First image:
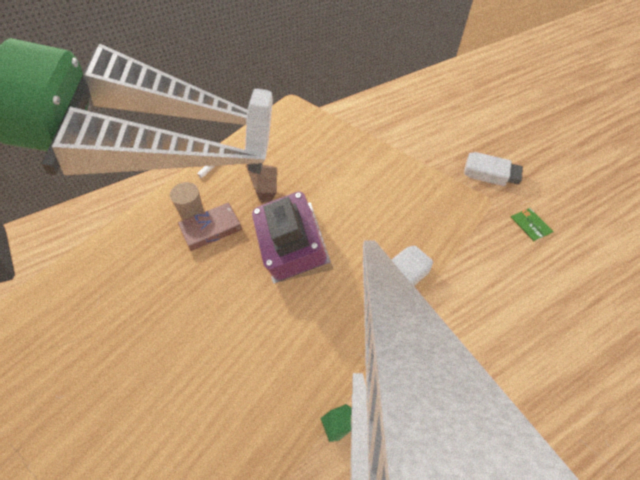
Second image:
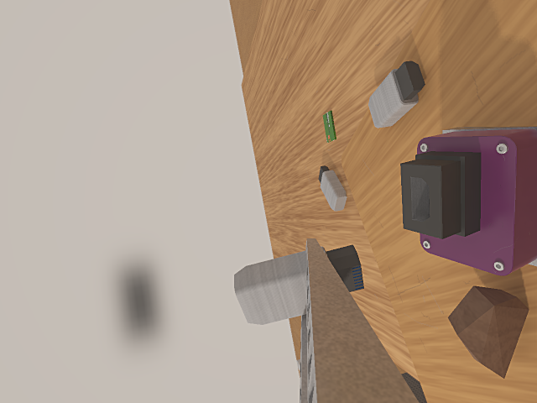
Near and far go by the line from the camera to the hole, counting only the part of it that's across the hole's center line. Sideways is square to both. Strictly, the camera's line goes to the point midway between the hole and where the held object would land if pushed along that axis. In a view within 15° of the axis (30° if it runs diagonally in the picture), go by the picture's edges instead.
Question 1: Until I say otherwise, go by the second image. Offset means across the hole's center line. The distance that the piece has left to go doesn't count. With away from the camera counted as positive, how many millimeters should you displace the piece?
-9.8 mm
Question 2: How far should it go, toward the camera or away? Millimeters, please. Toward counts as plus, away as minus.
+9.8 mm
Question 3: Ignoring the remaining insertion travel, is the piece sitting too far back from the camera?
Yes.
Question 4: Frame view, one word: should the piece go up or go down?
up
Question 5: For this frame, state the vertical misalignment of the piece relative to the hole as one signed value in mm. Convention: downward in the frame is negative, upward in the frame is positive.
-19.9 mm
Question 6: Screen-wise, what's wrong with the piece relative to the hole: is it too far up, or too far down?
It's too far down on the screen.
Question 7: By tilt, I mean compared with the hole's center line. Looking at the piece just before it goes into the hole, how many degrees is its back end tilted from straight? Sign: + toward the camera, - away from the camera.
-27.2°
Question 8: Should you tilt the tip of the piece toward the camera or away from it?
away
